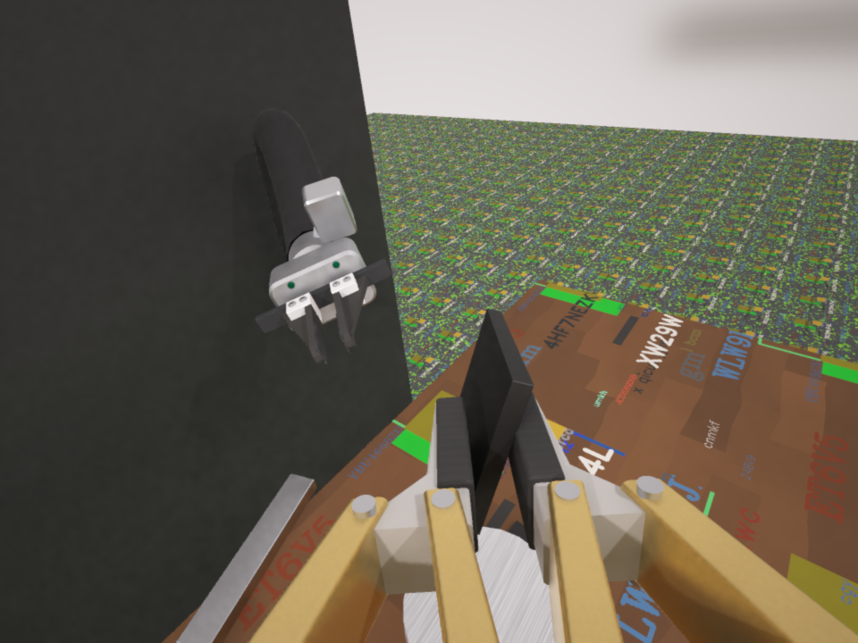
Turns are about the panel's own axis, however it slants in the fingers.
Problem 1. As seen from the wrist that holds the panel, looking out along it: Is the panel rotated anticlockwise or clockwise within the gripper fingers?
Clockwise
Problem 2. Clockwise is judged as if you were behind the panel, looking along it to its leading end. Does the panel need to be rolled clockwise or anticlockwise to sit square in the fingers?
Anticlockwise
